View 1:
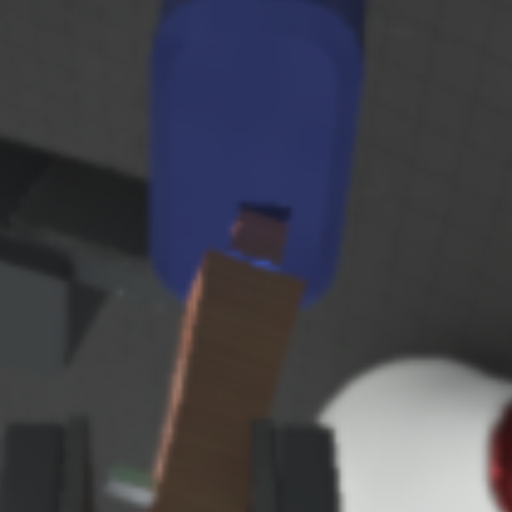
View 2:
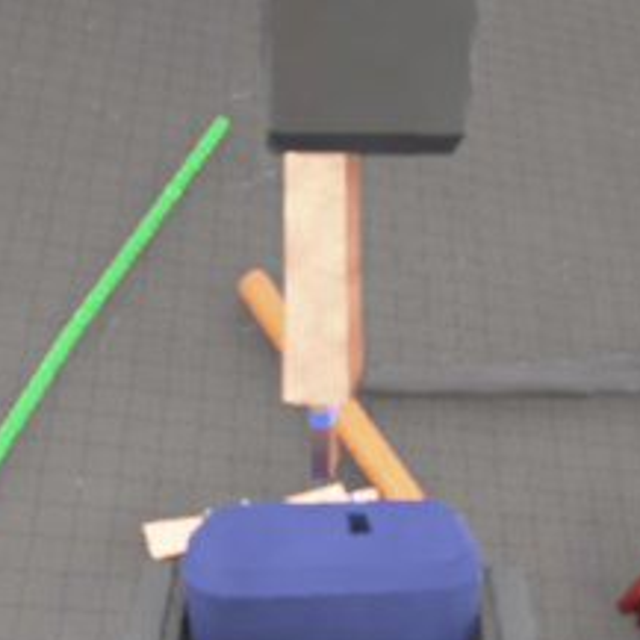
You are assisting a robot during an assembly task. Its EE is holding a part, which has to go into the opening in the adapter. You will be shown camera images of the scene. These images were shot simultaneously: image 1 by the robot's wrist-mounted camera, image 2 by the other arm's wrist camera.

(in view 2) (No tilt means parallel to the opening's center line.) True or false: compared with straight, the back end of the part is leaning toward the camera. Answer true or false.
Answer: true
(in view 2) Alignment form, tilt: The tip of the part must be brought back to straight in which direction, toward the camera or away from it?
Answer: The tip must be brought back 4° toward the camera.
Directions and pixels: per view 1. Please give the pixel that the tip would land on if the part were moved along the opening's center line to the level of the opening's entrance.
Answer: (266, 181)
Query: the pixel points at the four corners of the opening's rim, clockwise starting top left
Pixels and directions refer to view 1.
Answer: (238, 203), (290, 207), (288, 229), (236, 225)
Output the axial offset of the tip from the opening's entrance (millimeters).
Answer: 6.1 mm
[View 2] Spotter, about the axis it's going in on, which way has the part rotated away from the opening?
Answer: Clockwise
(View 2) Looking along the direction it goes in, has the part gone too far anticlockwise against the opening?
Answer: No
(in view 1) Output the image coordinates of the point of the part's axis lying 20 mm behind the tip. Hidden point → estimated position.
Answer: (223, 391)
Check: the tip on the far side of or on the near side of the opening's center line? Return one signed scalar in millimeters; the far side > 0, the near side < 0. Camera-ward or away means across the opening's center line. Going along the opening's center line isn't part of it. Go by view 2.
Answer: -0.2
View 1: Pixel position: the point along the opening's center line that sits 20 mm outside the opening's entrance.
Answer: (246, 373)
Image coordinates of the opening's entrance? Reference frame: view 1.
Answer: (263, 216)
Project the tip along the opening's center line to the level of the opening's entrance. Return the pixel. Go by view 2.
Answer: (325, 523)
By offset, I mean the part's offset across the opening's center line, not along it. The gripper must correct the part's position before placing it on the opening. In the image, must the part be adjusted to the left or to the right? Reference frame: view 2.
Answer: To the right
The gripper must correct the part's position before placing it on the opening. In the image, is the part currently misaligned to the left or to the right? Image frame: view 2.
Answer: To the left
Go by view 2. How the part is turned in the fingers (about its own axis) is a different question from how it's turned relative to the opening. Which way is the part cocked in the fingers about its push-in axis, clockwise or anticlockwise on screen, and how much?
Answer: clockwise, 14°
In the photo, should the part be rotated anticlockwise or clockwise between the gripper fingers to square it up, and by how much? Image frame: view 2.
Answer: It should be rotated 14° anticlockwise between the fingers.
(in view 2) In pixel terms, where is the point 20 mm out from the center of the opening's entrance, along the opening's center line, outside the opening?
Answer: (363, 322)
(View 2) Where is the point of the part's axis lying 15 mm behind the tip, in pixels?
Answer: (323, 313)
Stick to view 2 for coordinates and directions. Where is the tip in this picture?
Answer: (324, 469)
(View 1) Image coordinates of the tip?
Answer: (262, 224)
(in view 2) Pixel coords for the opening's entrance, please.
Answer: (359, 522)
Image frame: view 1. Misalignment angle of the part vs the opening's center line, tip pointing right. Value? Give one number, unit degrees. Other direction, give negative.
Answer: 4
